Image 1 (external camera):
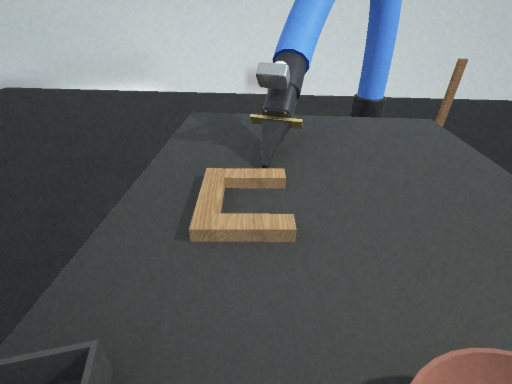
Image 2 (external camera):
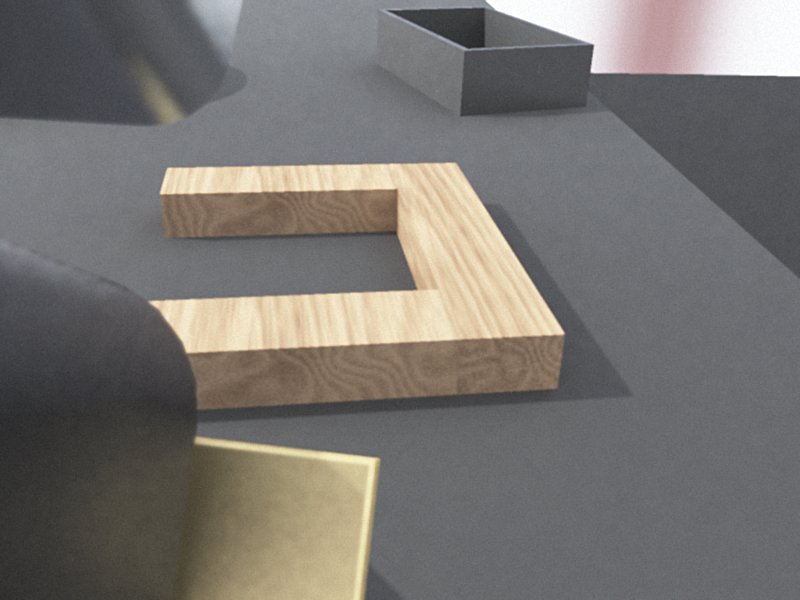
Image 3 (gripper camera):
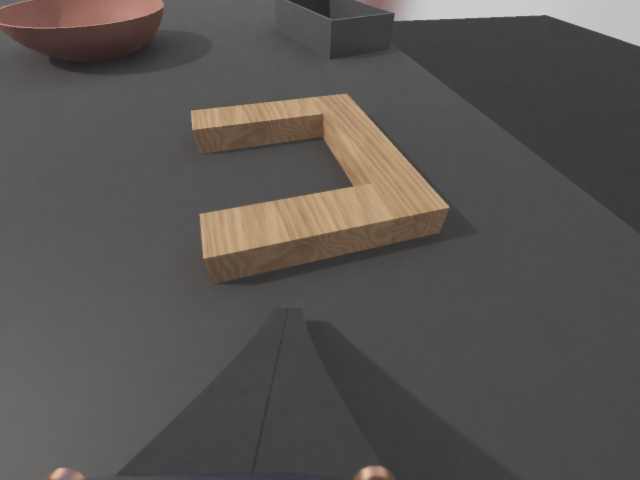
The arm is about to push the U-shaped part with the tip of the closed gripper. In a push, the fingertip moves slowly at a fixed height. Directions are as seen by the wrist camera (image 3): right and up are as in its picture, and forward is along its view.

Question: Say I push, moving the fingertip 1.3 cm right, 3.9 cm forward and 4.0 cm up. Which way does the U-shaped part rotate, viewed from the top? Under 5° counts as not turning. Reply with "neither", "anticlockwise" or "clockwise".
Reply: neither

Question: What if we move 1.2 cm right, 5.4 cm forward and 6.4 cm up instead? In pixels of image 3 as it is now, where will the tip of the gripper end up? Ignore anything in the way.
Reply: [319, 184]
